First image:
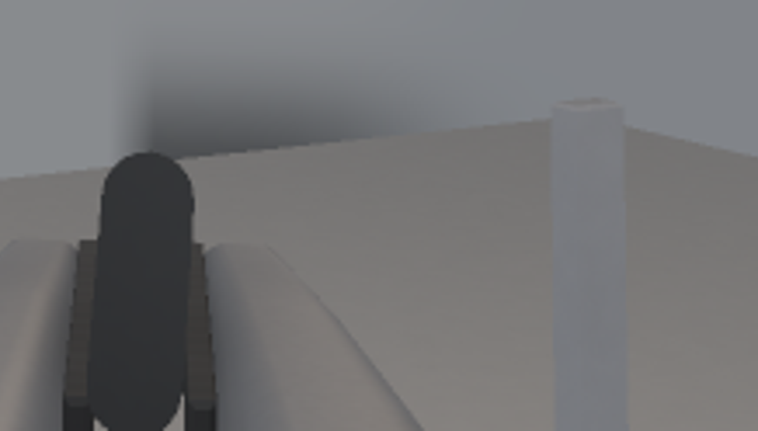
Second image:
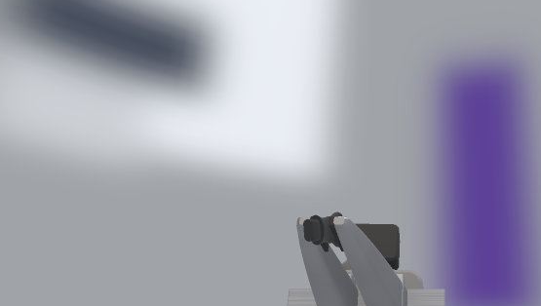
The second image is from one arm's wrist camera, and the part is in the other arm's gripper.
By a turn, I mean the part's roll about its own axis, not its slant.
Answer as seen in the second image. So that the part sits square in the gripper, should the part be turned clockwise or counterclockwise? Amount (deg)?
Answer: Clockwise, 4.0 degrees
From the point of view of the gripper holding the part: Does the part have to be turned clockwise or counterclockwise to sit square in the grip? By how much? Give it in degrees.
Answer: Counterclockwise, 4.0 degrees
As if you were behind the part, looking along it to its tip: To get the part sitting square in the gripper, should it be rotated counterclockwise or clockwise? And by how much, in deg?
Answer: Counterclockwise, 4.0 degrees
